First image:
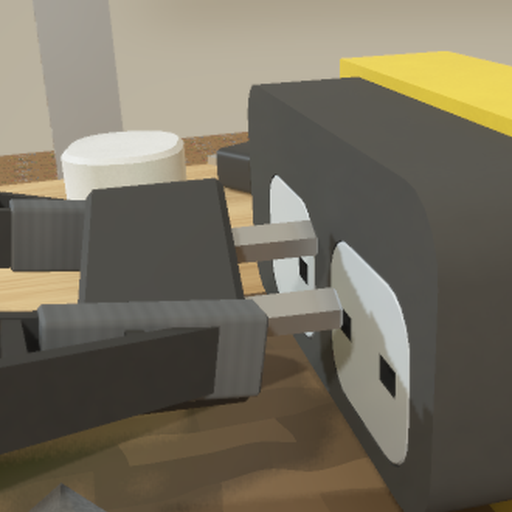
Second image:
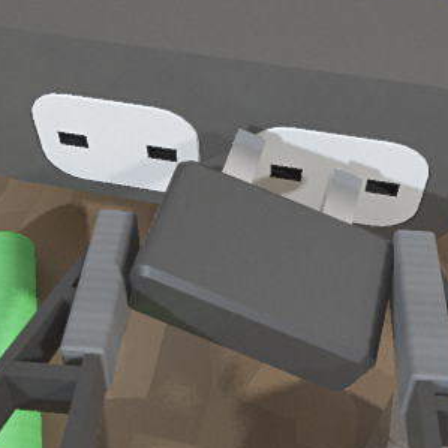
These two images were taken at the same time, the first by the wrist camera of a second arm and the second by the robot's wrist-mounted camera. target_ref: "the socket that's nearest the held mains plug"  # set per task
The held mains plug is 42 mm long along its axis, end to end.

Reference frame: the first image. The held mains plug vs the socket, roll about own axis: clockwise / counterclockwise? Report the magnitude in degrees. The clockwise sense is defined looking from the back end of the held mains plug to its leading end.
clockwise, 14.3 deg
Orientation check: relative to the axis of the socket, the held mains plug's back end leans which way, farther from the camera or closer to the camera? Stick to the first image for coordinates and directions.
farther
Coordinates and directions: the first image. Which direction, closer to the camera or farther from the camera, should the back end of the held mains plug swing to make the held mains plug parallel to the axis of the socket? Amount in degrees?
closer, 6.2 deg
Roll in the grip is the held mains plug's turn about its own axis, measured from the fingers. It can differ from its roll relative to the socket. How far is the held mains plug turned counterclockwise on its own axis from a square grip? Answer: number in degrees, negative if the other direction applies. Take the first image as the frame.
-14.1
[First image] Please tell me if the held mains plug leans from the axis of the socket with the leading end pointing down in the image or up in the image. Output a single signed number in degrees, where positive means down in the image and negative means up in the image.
1.4
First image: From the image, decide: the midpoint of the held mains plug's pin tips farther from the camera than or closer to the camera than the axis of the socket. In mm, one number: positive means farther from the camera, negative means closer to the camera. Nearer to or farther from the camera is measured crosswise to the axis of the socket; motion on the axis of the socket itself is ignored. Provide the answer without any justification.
2.3
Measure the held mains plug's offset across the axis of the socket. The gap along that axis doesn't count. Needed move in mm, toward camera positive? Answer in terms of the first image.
2.3 mm
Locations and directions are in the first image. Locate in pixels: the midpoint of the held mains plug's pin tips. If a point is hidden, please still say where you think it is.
[326, 270]
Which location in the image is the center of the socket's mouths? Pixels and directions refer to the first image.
[364, 348]
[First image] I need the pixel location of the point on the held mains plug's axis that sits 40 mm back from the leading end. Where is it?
[102, 294]
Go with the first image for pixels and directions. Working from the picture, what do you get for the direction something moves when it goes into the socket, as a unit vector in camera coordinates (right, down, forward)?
[0.97, -0.13, 0.21]
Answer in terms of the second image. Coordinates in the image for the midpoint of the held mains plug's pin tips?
[298, 156]
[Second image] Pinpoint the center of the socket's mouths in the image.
[333, 180]
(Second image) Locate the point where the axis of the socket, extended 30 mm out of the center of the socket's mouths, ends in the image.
[318, 297]
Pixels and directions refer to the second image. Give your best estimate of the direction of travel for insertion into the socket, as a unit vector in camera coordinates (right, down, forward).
[0.20, -0.74, 0.64]
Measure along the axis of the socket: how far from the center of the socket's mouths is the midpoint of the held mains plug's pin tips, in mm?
4.3 mm
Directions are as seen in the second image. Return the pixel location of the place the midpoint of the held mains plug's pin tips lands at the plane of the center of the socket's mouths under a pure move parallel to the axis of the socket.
[301, 141]
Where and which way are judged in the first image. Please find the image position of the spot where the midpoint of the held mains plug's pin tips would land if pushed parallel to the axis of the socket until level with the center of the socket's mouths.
[349, 267]
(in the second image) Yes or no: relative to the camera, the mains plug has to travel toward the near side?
No
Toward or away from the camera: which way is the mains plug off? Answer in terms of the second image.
Toward the camera
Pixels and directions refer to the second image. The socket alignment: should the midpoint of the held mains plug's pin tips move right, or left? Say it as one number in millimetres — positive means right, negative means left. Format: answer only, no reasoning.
8.4
